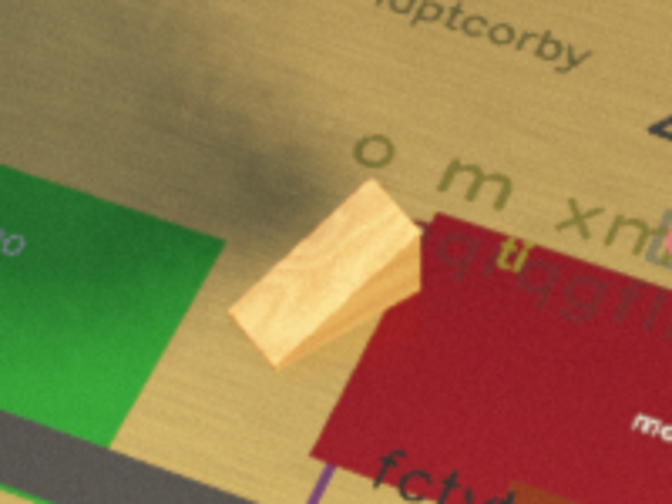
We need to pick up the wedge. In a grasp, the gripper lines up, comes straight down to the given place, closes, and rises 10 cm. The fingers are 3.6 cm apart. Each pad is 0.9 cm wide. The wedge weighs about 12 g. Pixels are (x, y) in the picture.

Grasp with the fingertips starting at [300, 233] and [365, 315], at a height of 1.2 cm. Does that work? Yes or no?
Yes
